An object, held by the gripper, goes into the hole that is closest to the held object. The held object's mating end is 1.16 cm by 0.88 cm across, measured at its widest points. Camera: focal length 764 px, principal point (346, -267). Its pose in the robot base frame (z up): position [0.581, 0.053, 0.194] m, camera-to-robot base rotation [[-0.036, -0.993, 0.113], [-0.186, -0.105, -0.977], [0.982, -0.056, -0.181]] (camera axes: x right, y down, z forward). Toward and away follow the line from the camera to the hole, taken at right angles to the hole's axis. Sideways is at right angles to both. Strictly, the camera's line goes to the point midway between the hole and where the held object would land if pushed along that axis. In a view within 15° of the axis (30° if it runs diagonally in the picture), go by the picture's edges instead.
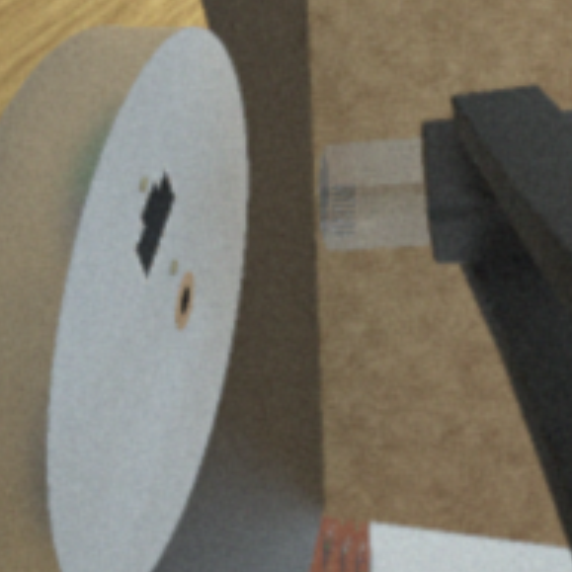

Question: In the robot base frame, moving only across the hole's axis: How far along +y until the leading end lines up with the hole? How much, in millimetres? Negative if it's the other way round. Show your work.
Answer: Move toward the bottom of the picture ≈ 4.5 mm, along [-0.90, 0.44, 0.00]
Move to the far side ≈ 0.5 mm, along [-0.44, -0.90, 0.00]
y: 4.5 × 0.44 + 0.5 × -0.9 = 1.5 mm
Final answer: +1.5

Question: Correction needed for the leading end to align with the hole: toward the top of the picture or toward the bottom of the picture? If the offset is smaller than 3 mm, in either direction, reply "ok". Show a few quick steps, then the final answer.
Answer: Leading end at (324, 196), hole at (156, 222)
Gap along the axis ≈ 25.7 mm
Pushed straight in, it lands at (160, 187)
Its miss has a component of 35.6 px toward the top of the picture
Scale that way ≈ 7.85 px/mm
Offset = 35.6 / 7.85 = 4.5 mm
Final answer: down

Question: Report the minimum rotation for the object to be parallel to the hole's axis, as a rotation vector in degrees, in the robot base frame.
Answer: [-5, -4, 0]

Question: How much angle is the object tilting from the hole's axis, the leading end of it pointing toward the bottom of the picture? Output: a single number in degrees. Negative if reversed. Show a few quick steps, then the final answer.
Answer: Leading end at (324, 196)
20 mm back along its center line: (461, 187)
If it were straight, that would be at (462, 203)
The difference has a component of 16.8 px toward the top of the picture
At about 8.16 px/mm, that's 16.8 / 8.16 = 2.1 mm
Its tail end leans asin(2.1 / 20) = 6° that way, so its leading end points toward the bottom of the picture
Final answer: +6

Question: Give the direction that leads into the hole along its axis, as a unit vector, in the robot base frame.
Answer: [0.00, 0.00, -1.00]

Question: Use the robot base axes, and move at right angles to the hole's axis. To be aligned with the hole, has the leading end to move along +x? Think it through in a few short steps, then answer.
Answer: Move toward the bottom of the picture ≈ 4.5 mm, along [-0.90, 0.44, 0.00]
Move to the far side ≈ 0.5 mm, along [-0.44, -0.90, 0.00]
x: 4.5 × -0.9 + 0.5 × -0.44 = -4.3 mm
Final answer: no
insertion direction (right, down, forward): [-0.98, 0.06, 0.18]
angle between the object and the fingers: 76°
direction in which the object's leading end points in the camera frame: [-0.99, 0.12, 0.08]
